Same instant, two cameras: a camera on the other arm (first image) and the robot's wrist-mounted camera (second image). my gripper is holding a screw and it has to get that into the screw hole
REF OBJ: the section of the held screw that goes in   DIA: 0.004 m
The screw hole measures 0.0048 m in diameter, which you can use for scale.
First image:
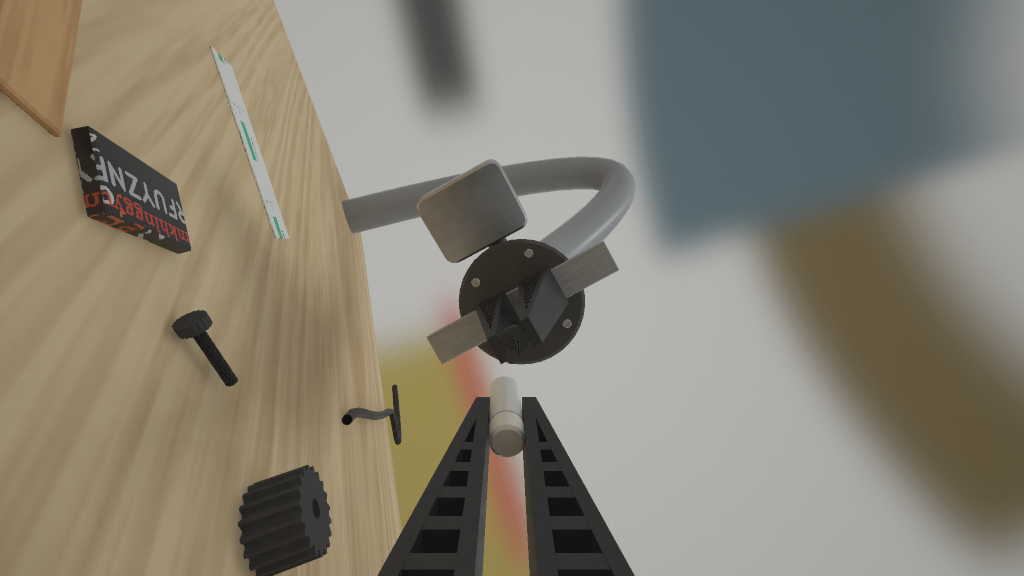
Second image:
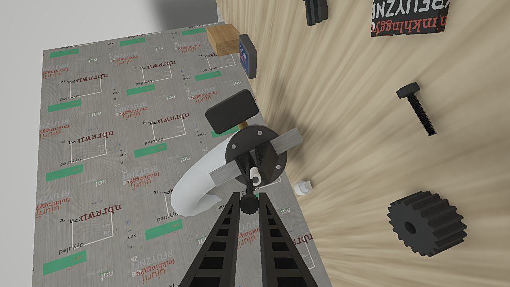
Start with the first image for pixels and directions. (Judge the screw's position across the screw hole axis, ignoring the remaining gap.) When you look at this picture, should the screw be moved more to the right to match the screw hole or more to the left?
left

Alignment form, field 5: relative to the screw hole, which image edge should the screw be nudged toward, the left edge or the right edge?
Left edge

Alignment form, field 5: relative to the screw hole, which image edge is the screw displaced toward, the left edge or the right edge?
Right edge

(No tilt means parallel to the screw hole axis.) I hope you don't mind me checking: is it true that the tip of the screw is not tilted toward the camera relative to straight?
No

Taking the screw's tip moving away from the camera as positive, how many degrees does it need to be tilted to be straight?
9°

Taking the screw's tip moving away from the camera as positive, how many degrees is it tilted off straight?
-9°

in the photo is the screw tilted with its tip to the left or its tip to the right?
left

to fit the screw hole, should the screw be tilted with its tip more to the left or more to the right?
right

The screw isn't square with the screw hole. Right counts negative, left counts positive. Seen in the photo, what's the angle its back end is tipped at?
-4°

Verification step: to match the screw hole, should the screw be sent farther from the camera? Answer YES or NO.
YES

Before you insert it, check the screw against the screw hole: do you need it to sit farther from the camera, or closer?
Farther
